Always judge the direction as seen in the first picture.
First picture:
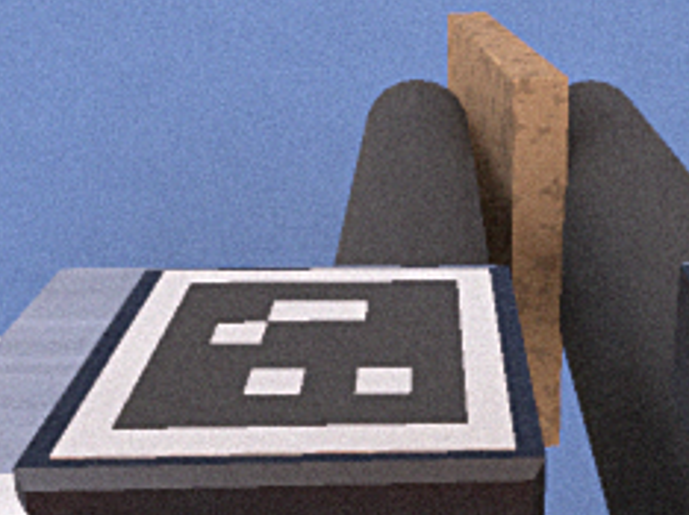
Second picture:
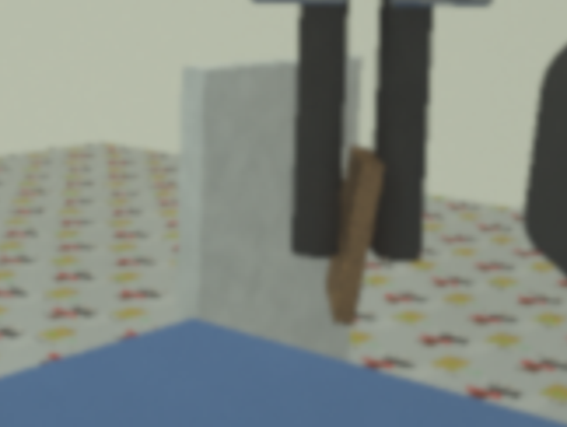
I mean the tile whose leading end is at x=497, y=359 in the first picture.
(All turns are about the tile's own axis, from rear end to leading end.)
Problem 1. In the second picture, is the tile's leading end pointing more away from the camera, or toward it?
Toward
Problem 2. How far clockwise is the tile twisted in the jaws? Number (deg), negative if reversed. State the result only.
-8
